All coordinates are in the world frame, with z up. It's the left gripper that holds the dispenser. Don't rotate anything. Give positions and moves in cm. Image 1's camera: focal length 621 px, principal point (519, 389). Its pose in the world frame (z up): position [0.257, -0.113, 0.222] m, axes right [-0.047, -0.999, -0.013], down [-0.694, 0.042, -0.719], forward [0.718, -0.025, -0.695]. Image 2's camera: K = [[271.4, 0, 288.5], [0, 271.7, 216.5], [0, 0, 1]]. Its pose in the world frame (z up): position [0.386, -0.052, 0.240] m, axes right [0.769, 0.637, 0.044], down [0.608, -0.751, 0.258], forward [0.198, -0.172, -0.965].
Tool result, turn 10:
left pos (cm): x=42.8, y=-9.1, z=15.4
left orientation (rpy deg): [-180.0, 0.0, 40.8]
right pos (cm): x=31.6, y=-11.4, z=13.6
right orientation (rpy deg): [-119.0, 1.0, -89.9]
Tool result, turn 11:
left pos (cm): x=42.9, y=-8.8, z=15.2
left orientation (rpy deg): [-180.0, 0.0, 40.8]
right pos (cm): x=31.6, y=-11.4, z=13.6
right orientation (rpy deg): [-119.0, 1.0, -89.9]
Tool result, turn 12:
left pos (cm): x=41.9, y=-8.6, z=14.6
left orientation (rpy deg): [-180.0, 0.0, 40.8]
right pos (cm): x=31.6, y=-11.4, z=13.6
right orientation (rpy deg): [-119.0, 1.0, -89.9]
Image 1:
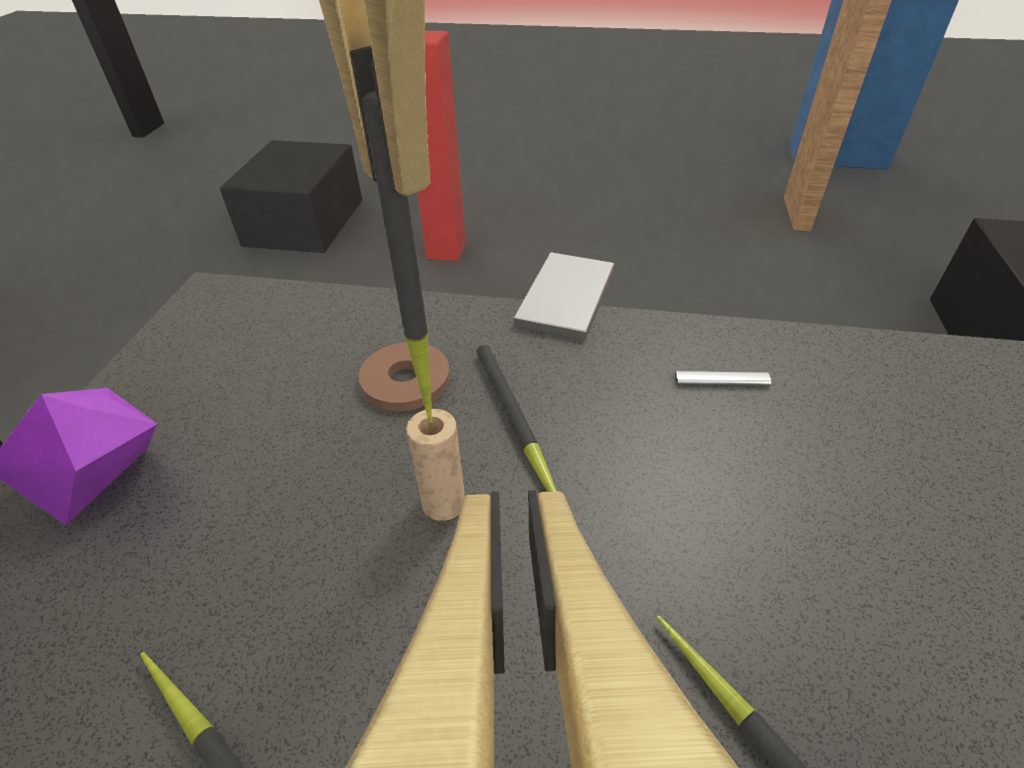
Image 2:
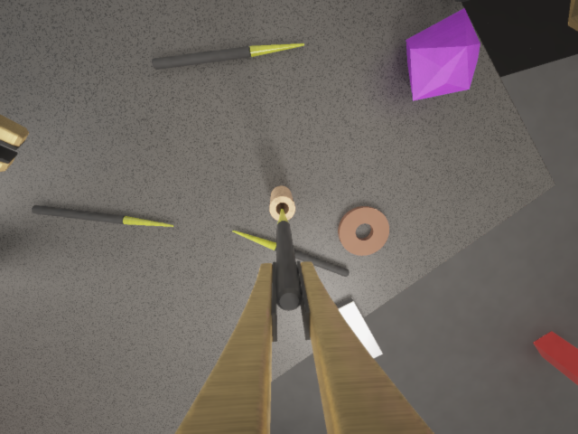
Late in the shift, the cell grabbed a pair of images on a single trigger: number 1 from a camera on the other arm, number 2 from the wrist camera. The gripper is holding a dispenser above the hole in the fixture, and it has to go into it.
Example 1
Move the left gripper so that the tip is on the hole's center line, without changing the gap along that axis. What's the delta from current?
x=0.0, y=0.0, z=0.0

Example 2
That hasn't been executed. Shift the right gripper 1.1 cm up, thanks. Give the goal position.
x=31.6, y=-11.4, z=14.7
